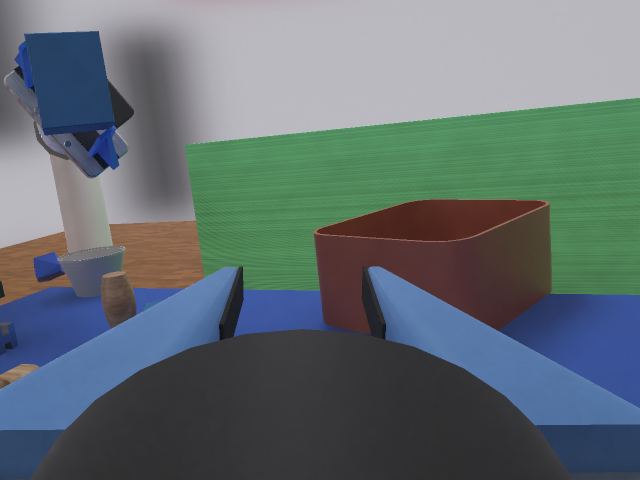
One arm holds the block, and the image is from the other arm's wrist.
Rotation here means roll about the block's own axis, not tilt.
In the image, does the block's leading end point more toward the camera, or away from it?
Toward
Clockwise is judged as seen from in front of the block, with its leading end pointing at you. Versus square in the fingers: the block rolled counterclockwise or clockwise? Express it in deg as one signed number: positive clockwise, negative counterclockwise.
32
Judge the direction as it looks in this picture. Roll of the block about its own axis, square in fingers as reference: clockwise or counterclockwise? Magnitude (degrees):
Clockwise, 32°
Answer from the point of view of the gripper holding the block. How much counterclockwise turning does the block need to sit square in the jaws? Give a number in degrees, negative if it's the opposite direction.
-32
